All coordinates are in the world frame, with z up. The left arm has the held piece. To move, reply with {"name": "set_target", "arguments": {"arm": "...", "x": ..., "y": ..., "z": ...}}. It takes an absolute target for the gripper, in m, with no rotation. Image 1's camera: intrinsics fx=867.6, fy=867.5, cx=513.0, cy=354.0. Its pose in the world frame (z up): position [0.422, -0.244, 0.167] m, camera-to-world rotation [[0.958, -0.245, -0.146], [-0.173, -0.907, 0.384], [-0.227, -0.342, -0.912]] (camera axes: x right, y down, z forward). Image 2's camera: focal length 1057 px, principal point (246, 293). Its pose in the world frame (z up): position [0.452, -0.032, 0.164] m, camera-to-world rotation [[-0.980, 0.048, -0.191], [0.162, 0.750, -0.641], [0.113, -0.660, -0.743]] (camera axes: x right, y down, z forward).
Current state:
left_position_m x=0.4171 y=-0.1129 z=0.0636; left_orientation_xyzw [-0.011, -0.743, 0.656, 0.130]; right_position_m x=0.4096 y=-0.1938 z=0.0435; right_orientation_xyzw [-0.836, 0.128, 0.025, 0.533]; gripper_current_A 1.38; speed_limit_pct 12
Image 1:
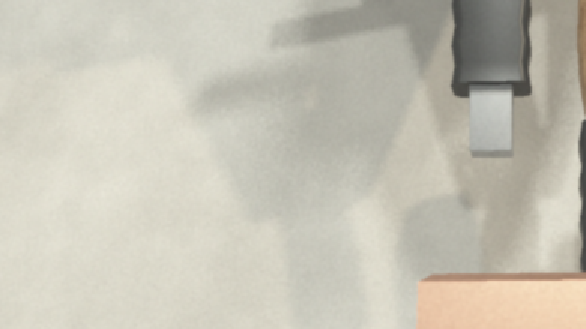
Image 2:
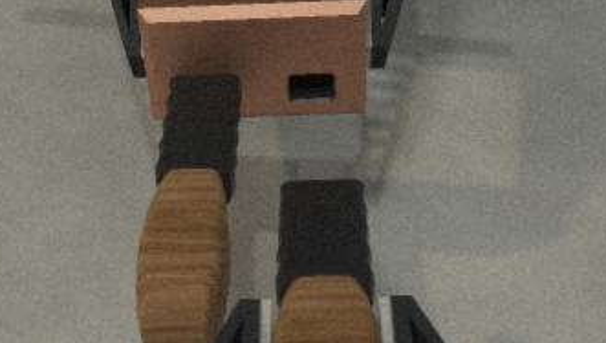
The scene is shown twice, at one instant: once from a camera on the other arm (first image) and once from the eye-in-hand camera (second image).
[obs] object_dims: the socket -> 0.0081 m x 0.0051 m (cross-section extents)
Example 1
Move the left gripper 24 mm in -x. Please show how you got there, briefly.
Now at x=0.4171 y=-0.1129 z=0.0636
Move by x=-0.0240 y=0.0000 z=0.0000
x: 0.4171 - 0.0240 = 0.3931
y: -0.1129 + 0.0000 = -0.1129
z: 0.0636 + 0.0000 = 0.0636
Final answer: {"name": "set_target", "arguments": {"arm": "left", "x": 0.3931, "y": -0.1129, "z": 0.0636}}
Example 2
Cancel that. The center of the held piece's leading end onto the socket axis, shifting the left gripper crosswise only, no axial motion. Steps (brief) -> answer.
Now at x=0.4171 y=-0.1129 z=0.0636
Move by x=0.0013 y=-0.0003 z=0.0000
x: 0.4171 + 0.0013 = 0.4184
y: -0.1129 - 0.0003 = -0.1132
z: 0.0636 + 0.0000 = 0.0636
Final answer: {"name": "set_target", "arguments": {"arm": "left", "x": 0.4184, "y": -0.1132, "z": 0.0636}}
